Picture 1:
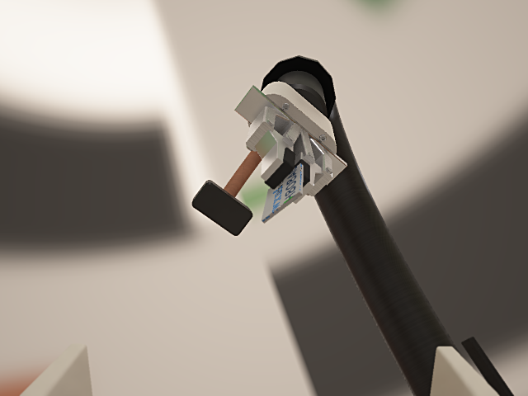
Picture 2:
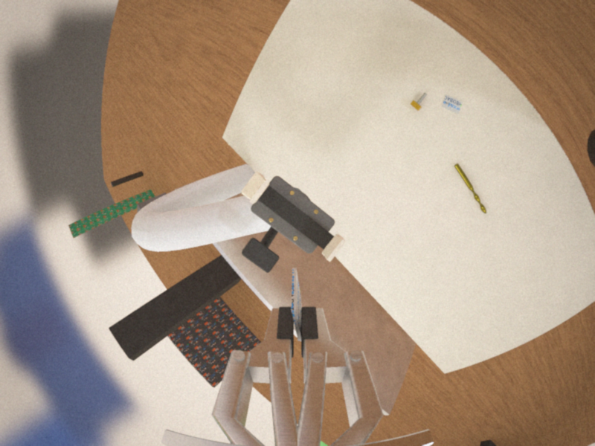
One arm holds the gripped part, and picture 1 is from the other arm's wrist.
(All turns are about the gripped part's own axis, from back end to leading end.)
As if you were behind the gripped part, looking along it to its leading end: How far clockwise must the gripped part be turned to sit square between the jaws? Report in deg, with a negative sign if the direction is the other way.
+7

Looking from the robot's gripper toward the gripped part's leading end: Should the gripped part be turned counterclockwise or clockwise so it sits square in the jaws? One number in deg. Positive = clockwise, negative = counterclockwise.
+7

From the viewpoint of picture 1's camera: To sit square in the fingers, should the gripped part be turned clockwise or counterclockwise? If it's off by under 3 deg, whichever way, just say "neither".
counterclockwise

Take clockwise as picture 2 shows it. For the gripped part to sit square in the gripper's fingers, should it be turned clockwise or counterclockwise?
clockwise
